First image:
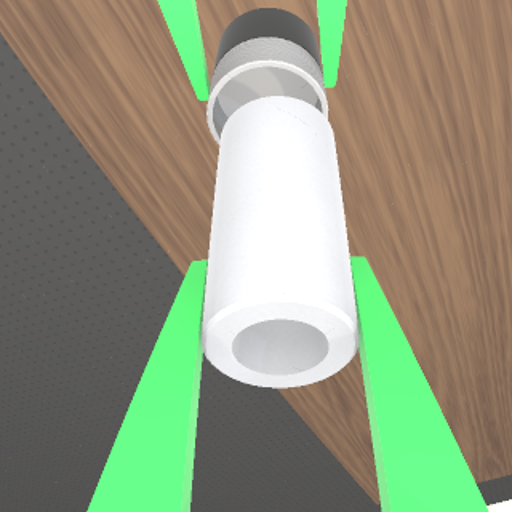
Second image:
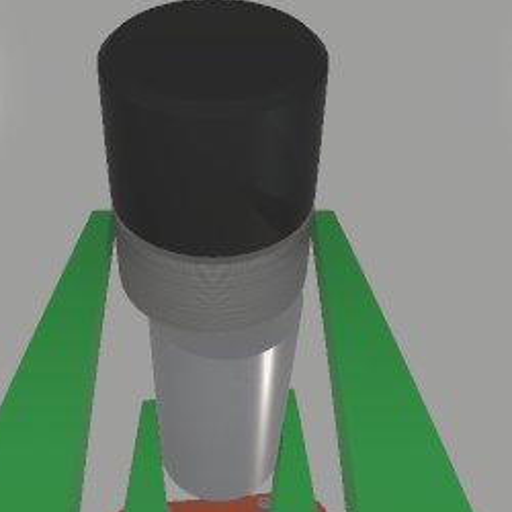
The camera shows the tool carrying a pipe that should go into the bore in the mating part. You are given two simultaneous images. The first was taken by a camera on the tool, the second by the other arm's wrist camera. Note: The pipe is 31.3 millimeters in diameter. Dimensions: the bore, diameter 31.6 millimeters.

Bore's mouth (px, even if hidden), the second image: (212, 265)

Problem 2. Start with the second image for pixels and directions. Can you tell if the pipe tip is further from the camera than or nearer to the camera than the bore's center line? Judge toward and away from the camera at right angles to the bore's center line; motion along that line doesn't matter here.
Further

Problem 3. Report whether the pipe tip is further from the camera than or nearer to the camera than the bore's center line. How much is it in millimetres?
Further, 2.9 mm
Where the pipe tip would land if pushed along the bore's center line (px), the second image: (225, 254)
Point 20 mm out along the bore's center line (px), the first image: (267, 153)
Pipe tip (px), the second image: (225, 294)
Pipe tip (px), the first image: (277, 144)

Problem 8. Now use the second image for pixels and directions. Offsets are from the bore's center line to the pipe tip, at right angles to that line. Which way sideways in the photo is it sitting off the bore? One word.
right

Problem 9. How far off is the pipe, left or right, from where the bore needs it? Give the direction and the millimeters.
2.4 mm right

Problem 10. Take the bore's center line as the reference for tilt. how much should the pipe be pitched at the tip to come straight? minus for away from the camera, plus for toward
-4°

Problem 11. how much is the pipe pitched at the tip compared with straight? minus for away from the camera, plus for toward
+4°
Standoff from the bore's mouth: 11.2 mm
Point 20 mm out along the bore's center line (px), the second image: (212, 334)
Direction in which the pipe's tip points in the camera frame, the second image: [0.01, -0.69, -0.73]
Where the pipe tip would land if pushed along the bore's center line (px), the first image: (277, 124)
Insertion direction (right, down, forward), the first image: [-0.03, -0.67, 0.74]
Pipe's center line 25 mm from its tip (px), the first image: (278, 205)
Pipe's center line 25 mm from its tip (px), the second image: (222, 363)
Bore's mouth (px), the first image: (267, 116)

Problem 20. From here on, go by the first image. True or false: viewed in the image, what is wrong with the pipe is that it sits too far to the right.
True

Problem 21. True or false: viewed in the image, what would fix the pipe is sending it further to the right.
False
